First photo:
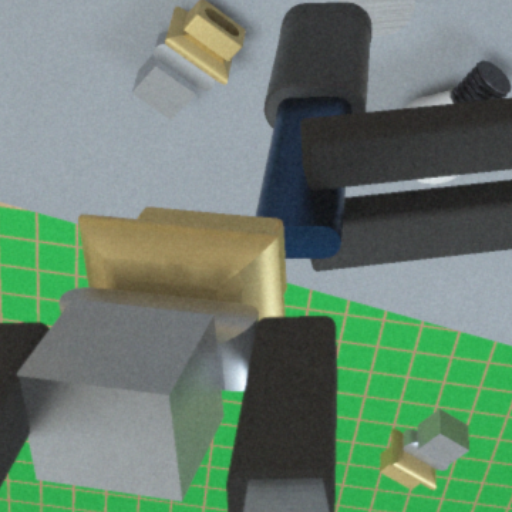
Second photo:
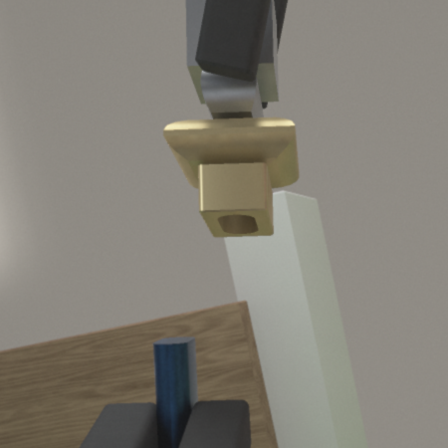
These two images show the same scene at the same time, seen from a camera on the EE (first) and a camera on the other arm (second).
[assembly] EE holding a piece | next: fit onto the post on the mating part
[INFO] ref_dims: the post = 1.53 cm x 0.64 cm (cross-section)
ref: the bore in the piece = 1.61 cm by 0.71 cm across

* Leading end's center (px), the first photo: [216, 248]
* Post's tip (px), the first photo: [295, 242]
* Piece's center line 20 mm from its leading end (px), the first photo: [170, 323]
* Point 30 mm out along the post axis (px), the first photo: [280, 347]
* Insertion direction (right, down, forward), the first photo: [0.06, -0.53, 0.85]
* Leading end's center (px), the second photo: [238, 224]
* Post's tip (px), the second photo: [174, 340]
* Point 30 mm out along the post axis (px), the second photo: [166, 177]
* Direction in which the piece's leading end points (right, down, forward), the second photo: [0.03, 1.00, -0.09]
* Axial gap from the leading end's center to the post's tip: 21.4 mm
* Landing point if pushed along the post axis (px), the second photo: [242, 334]
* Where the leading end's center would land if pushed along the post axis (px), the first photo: [232, 180]

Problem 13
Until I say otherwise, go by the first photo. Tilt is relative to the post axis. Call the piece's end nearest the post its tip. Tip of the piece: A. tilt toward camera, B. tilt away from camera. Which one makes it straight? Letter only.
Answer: B

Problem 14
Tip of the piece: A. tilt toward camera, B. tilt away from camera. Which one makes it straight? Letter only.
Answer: B

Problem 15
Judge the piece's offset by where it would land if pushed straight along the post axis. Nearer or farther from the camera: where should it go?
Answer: farther
